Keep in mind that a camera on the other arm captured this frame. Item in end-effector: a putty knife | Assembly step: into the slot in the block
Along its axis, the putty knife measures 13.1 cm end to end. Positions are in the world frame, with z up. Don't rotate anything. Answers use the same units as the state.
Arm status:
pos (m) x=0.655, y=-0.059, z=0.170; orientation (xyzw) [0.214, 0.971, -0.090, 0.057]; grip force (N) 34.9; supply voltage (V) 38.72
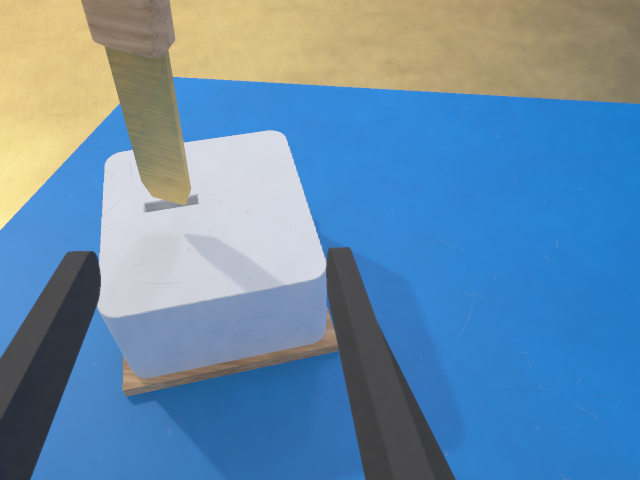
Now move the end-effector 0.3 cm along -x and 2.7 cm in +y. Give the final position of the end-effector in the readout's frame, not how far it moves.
x=0.652, y=-0.032, z=0.170
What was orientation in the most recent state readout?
[0.214, 0.971, -0.090, 0.057]
